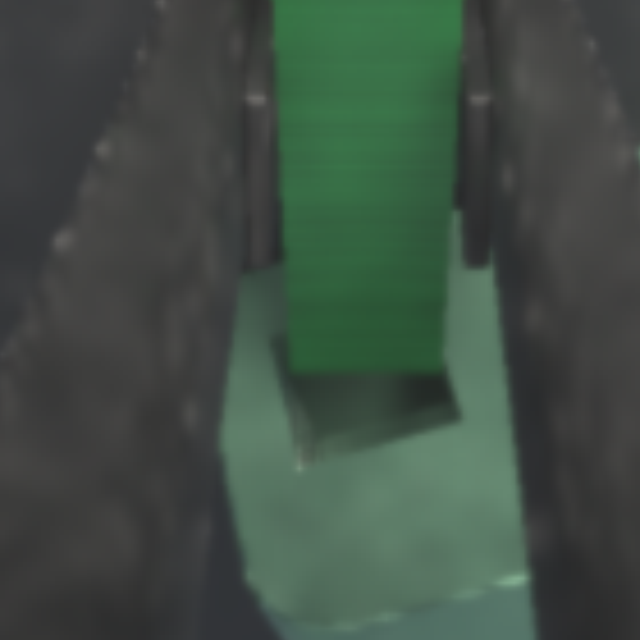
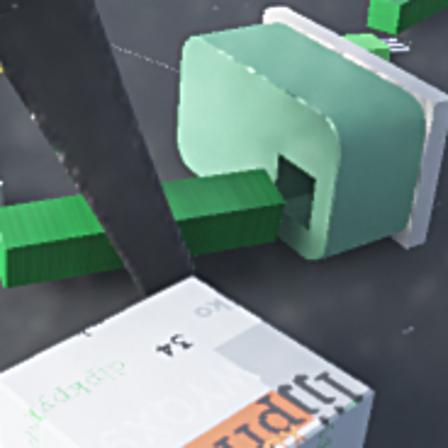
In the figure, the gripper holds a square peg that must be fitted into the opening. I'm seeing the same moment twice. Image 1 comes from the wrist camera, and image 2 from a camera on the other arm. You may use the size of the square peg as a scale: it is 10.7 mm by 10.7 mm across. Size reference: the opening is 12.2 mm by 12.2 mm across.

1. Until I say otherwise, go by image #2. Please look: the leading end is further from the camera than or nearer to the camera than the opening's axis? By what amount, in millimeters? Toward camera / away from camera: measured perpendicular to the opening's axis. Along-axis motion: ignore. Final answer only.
further, 3 mm
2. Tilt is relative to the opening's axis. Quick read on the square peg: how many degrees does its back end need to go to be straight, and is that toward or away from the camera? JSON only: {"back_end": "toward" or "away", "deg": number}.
{"back_end": "toward", "deg": 9.4}
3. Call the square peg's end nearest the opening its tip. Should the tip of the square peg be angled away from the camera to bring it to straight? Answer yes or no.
yes
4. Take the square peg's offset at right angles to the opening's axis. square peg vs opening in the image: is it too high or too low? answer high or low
low
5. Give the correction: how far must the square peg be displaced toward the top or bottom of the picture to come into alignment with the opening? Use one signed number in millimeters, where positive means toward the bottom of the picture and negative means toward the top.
-1 mm
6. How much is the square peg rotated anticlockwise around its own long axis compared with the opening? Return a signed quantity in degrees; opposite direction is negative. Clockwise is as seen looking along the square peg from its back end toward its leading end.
-12.6
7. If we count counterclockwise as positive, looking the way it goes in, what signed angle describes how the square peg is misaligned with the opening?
-12.6°
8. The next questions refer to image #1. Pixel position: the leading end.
(367, 315)
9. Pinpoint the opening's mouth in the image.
(363, 379)
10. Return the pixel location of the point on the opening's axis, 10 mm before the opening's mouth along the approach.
(334, 311)
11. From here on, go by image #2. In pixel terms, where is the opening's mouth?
(294, 191)
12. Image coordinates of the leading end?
(270, 204)
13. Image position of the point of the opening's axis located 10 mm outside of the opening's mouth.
(254, 203)
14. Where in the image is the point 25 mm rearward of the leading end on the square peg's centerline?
(154, 222)
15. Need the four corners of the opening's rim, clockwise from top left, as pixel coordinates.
(278, 152), (316, 178), (309, 231), (272, 203)
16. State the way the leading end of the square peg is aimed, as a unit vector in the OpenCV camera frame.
[0.92, -0.19, 0.35]
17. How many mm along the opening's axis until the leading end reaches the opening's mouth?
4 mm
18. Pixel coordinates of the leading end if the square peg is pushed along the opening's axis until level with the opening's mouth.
(287, 199)
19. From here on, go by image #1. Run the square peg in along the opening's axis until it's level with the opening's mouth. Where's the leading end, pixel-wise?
(378, 343)
